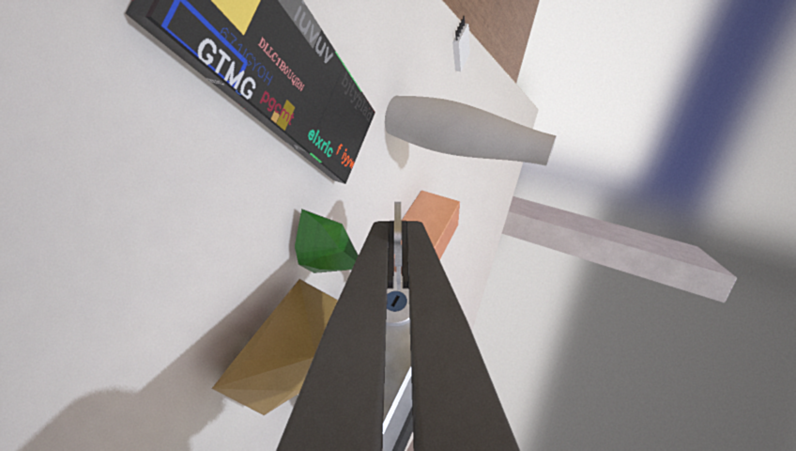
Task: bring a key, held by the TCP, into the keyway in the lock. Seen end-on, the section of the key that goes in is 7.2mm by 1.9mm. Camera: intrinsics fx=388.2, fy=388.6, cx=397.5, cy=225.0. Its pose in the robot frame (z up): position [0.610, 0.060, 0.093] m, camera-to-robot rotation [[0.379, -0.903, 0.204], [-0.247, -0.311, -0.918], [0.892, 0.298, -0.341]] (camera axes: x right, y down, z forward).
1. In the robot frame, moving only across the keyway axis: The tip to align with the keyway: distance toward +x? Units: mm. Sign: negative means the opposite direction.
-0.1
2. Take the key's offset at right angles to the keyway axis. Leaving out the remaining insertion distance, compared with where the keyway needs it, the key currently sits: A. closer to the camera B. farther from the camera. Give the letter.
A
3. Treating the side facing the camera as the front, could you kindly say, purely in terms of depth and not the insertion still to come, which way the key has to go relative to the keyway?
Toward the back
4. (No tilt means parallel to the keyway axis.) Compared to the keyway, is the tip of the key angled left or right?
Left.
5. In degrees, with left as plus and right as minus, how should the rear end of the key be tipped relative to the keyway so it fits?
+3°
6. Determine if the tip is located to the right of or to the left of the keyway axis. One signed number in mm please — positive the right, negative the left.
+2.6
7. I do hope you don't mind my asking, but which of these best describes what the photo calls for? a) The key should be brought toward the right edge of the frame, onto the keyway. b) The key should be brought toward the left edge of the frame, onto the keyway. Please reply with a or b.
b
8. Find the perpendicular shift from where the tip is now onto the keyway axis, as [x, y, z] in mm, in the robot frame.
[-0.1, 0.1, -3.0]
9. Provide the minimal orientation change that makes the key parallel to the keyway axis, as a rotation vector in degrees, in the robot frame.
[-3, 1, 0]
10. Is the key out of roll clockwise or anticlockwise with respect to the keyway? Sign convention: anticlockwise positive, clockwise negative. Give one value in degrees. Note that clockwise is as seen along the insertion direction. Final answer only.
+27
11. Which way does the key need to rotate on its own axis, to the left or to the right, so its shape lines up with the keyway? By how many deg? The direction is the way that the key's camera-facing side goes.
27° left
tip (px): (398, 287)
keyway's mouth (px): (395, 301)
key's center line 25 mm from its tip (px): (398, 259)
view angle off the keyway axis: 31°
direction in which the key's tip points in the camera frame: [0.01, 0.66, 0.75]
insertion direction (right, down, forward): [0.06, 0.67, 0.74]
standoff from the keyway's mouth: 14.9 mm
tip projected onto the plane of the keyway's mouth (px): (400, 302)
